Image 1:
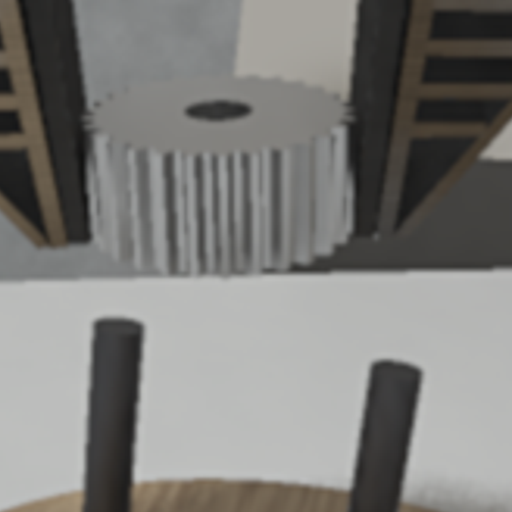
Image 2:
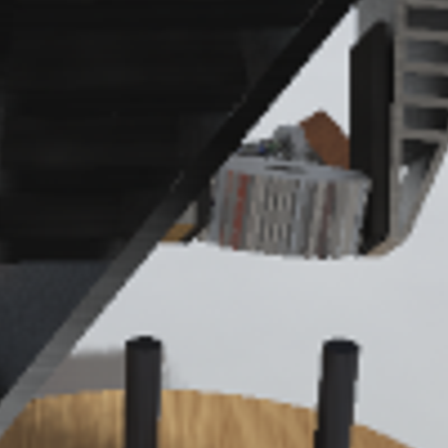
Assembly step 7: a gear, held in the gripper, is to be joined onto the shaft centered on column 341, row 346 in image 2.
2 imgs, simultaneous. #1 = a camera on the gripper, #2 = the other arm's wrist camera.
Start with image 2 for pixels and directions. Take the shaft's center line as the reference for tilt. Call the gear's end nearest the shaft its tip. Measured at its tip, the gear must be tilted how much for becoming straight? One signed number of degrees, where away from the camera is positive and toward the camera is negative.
+11°
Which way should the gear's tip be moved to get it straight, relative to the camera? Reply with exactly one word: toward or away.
away
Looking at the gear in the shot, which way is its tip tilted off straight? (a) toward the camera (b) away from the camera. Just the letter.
a
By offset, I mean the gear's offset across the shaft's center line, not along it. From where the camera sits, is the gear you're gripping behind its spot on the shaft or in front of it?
Behind
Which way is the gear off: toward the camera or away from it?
Away from the camera, 4.3 mm.
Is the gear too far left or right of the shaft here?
left
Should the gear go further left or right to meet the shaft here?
right
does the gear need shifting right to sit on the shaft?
yes
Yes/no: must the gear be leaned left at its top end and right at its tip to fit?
yes
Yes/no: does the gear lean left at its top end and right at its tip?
no
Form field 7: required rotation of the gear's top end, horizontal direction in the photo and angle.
Left, 4°
